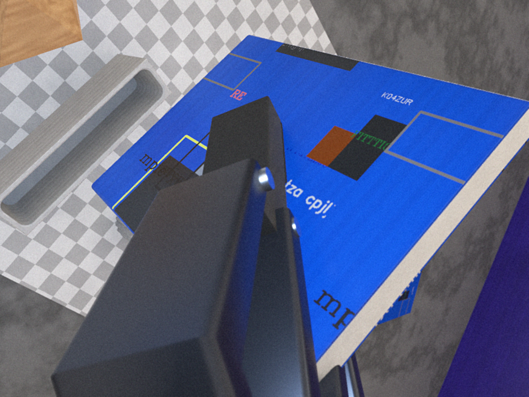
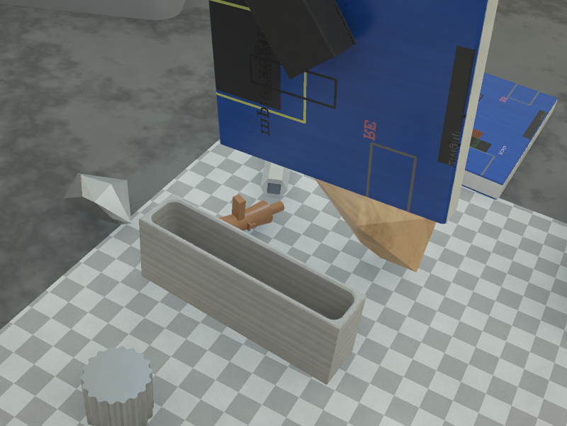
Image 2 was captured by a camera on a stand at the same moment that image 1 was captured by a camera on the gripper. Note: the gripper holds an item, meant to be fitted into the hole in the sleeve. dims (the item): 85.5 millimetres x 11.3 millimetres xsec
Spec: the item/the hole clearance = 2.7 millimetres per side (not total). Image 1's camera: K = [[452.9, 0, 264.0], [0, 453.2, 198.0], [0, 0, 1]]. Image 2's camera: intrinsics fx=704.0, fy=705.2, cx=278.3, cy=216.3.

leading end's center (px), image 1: (181, 116)
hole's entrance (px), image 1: (88, 144)
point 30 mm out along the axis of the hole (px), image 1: (114, 160)
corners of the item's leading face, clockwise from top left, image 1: (89, 186), (249, 32), (262, 55), (109, 204)
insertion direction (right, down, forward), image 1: [-0.64, -0.29, 0.71]
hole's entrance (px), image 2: (248, 255)
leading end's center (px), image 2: (331, 172)
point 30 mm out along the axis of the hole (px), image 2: (253, 196)
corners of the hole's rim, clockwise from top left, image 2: (146, 217), (172, 197), (358, 295), (337, 322)
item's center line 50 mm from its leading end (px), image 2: (337, 35)
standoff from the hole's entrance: 52 mm
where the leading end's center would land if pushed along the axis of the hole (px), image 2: (312, 280)
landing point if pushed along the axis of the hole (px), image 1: (125, 98)
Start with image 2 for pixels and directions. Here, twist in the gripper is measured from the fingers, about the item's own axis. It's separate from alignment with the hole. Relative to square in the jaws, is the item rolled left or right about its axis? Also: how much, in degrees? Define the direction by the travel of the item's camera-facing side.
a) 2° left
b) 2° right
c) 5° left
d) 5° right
d
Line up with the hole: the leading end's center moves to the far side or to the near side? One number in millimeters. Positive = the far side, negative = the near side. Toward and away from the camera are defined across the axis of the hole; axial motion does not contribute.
9
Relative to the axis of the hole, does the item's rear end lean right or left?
left
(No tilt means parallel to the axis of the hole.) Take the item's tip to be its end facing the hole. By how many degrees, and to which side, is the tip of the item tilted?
6° to the right
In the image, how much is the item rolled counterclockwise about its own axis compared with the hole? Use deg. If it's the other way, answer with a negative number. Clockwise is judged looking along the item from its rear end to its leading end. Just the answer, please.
1
